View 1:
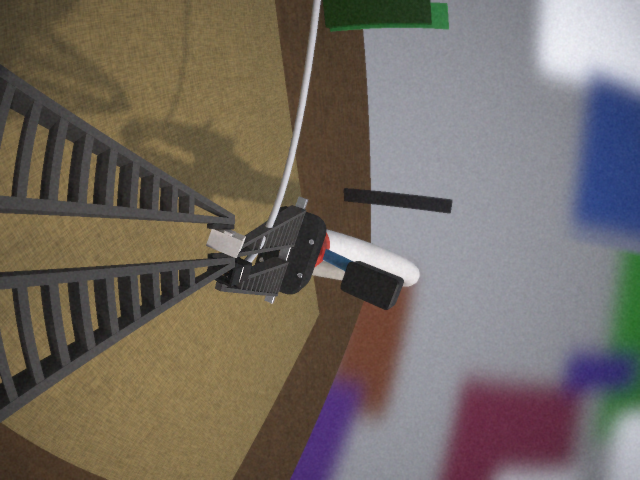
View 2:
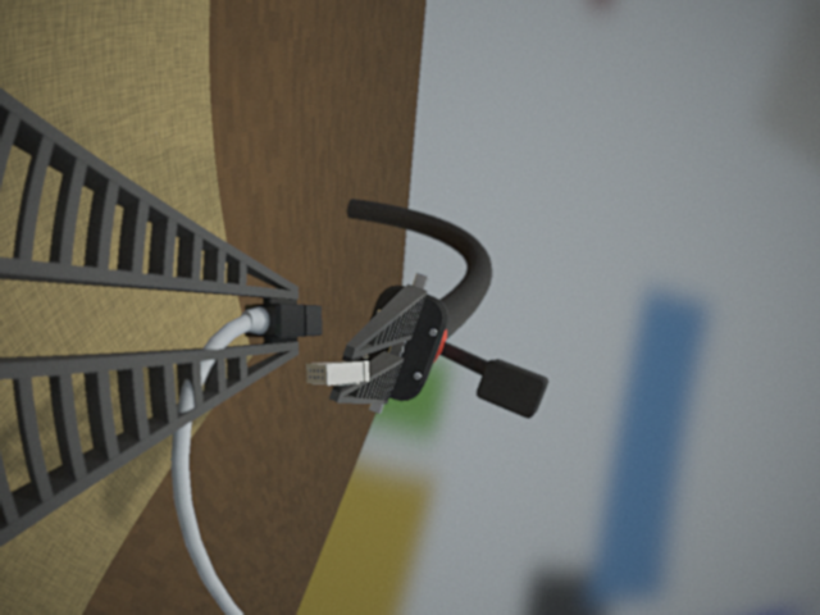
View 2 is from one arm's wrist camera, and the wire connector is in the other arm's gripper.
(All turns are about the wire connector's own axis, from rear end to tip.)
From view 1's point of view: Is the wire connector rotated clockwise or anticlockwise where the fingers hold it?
clockwise
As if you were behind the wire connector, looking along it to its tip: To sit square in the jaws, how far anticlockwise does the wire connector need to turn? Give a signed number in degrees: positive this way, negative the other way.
22
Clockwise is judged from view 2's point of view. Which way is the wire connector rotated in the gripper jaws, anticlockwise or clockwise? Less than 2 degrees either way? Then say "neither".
anticlockwise
